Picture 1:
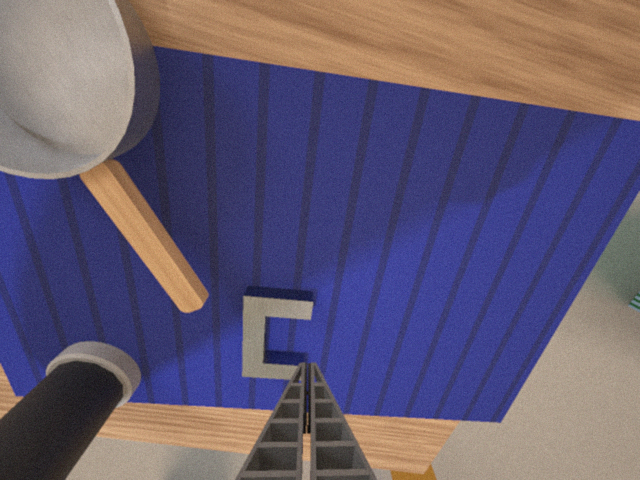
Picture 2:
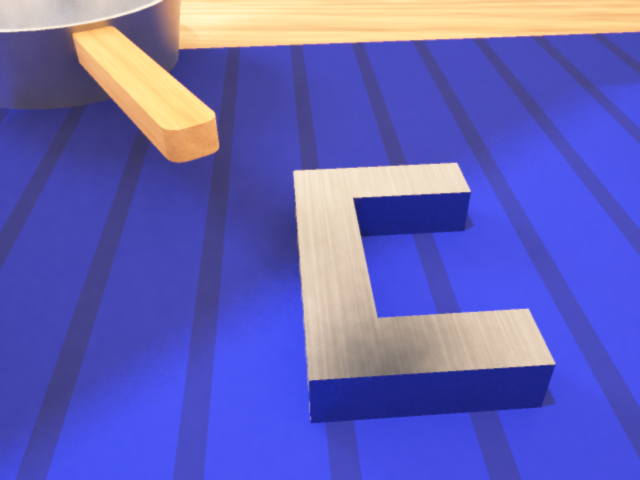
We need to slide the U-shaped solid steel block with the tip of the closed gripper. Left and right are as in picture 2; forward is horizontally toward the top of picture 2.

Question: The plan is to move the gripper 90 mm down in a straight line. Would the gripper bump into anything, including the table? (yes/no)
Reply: no
